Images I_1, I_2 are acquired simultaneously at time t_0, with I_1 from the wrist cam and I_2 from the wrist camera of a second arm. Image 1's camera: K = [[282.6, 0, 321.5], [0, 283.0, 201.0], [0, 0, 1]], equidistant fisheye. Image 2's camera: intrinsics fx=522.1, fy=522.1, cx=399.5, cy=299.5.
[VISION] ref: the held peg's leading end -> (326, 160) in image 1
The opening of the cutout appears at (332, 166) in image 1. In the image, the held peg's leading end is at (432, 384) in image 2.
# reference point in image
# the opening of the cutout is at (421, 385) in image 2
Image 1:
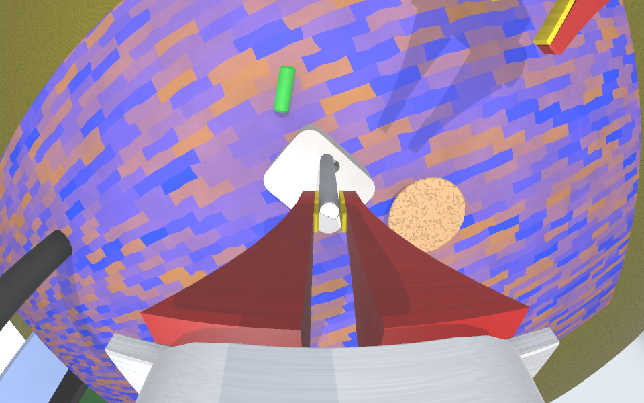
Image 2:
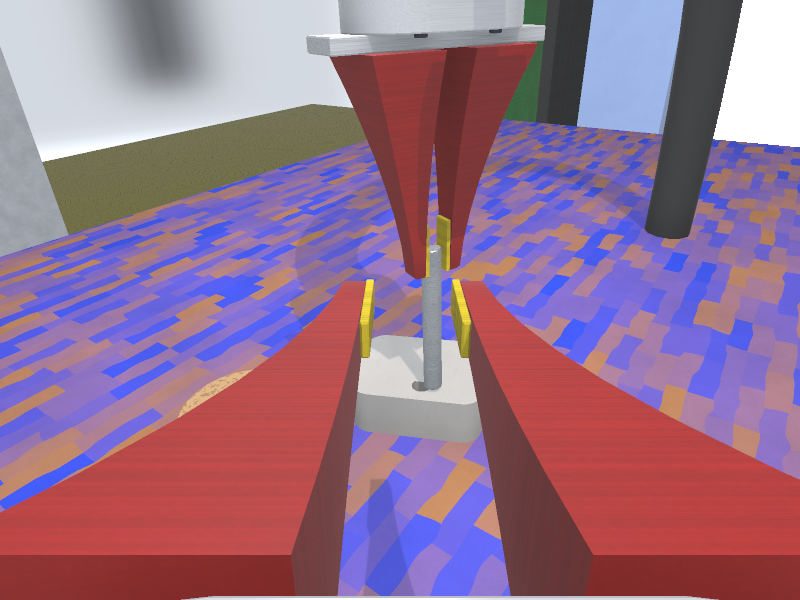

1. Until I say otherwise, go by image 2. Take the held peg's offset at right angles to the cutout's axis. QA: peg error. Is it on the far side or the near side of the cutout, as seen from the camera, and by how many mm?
Near side, 1.9 mm
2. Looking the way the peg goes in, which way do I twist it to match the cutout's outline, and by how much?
Clockwise, 16°
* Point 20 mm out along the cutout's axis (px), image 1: (333, 174)
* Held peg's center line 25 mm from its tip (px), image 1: (327, 171)
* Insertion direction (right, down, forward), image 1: [0.00, -0.40, 0.92]
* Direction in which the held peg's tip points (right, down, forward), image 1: [0.00, -0.42, 0.91]
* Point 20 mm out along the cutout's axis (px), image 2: (421, 356)
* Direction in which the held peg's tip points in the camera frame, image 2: [0.04, 0.88, 0.47]
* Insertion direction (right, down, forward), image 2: [0.03, 0.87, 0.49]
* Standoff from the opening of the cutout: 2.0 mm
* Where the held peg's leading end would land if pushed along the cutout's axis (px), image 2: (432, 387)
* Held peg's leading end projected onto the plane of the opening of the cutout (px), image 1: (326, 159)
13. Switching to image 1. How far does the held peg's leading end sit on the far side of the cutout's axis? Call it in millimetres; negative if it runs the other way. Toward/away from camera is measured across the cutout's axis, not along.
-5.5
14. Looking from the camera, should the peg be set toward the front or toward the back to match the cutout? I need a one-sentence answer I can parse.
It should be set toward the back.
